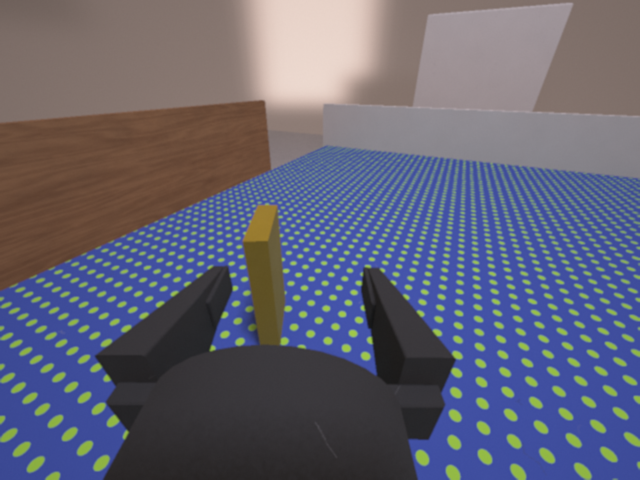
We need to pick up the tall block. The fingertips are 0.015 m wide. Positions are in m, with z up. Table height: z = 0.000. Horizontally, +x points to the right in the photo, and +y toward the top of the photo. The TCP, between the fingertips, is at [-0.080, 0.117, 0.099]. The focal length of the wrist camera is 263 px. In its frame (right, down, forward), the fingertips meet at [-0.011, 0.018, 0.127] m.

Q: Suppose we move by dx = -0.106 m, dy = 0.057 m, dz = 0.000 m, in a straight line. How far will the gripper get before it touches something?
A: About 0.072 m
